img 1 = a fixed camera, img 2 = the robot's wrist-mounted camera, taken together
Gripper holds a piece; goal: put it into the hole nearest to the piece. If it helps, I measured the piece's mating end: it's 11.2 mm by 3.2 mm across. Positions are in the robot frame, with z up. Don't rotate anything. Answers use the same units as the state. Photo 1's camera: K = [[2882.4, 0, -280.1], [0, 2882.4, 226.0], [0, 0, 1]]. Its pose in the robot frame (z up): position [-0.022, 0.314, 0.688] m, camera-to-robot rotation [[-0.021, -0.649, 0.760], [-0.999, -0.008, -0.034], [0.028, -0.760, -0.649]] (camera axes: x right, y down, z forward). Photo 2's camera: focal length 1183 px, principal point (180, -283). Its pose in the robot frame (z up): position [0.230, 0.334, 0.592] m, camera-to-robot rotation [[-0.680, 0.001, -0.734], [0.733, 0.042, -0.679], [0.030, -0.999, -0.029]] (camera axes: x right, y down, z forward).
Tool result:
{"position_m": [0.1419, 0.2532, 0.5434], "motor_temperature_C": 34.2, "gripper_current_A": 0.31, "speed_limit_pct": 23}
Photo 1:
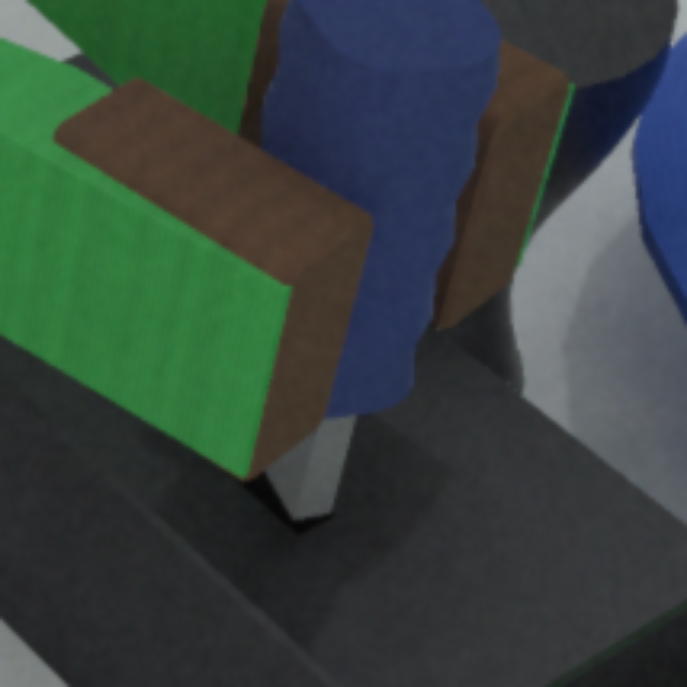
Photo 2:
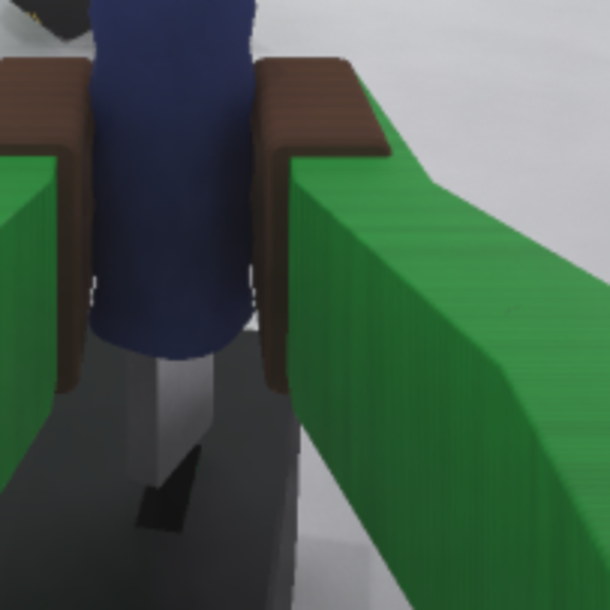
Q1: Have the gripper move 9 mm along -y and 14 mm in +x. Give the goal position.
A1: [0.1559, 0.2442, 0.5434]

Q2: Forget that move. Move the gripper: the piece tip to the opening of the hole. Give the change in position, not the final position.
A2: [0.0012, 0.0009, -0.0022]
